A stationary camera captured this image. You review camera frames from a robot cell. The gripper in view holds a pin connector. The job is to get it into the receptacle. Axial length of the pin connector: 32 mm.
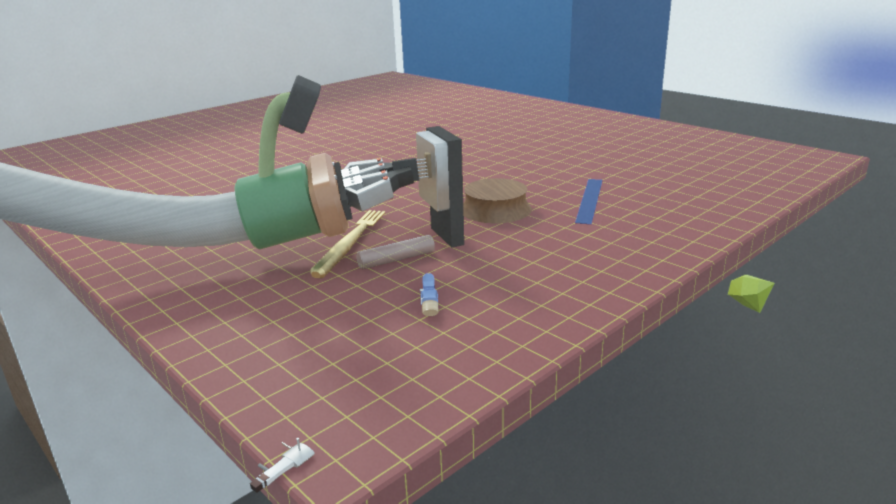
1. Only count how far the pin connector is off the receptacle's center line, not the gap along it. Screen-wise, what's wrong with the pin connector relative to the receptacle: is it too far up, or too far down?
It's too far down on the screen.
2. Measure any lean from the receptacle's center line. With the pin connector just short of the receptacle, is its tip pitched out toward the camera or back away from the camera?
Out toward the camera
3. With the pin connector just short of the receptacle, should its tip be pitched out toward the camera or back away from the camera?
Back away from the camera
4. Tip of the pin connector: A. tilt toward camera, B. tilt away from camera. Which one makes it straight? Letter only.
B
